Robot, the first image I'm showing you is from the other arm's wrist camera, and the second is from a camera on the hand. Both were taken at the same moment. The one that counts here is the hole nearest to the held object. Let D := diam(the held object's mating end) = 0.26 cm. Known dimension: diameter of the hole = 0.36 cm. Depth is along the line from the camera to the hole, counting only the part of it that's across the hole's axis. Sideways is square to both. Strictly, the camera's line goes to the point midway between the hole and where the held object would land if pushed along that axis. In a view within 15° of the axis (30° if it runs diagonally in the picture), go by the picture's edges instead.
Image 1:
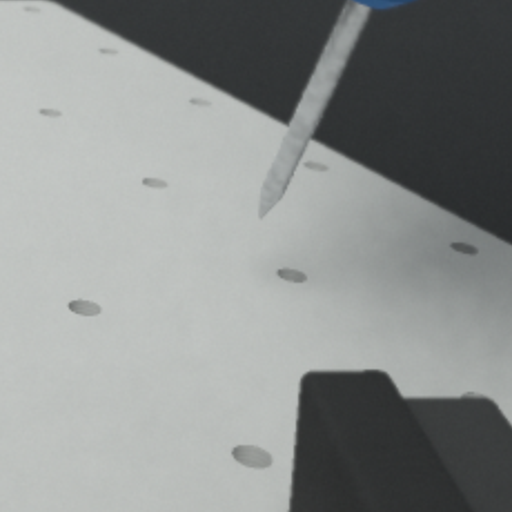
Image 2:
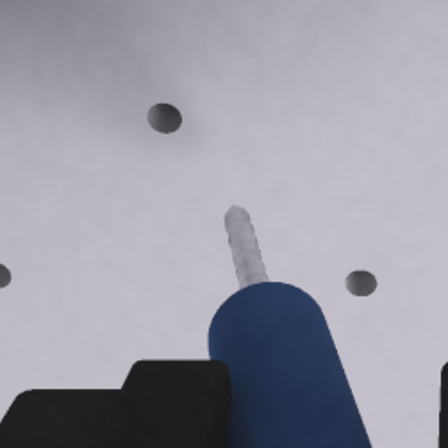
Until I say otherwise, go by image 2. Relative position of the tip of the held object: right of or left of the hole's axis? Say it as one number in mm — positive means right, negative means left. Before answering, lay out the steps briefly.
Tip at (233, 206), hole at (164, 118)
Gap along the axis ≈ 9.5 mm
Pushed straight in, it lands at (247, 159)
Its miss has a component of 91.3 px right
Scale that way ≈ 9.66 px/mm
Offset = 91.3 / 9.66 = 9.5 mm
=> 9.5
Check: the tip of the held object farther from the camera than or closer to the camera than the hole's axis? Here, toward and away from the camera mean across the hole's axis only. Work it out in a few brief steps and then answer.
Image 2: tip at (233, 206), hole at (164, 118)
Image 1: tip at (259, 218), hole at (292, 275)
Let g be the gap along the axis, d the offset away from image 2's camera, and s the offset to the right in image 2
s ≈ 9.5 mm
In image 2 it looks 5.6 mm out along the axis: 0.51 g + 0.86 d - 0.05 s = 5.6
In image 1 it looks 5.4 mm out along the axis: 0.92 g + 0.14 d - 0.38 s = 5.4
Solving: g = 9.6 mm, d = 1.4 mm
=> Farther
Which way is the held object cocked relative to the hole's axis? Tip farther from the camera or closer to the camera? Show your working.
Tip at (233, 206)
30 mm back along its center line: (266, 330)
If it were straight, that would be at (178, 401)
The difference has a component of 81.3 px closer to the camera
At about 9.92 px/mm, that's 81.3 / 9.92 = 8.2 mm
Its tail end leans asin(8.2 / 30) = 16° that way, so its tip points farther from the camera
=> Farther
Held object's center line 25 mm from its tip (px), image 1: (348, 29)
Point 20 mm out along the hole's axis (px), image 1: (325, 115)
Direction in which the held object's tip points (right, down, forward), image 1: [-0.23, 0.77, 0.60]
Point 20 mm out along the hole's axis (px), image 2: (122, 220)
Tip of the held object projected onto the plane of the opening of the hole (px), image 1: (244, 295)
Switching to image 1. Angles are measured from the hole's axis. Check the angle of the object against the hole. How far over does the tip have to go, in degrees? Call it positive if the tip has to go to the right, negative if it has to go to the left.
+12°
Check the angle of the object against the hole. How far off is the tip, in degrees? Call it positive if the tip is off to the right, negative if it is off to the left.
-12°
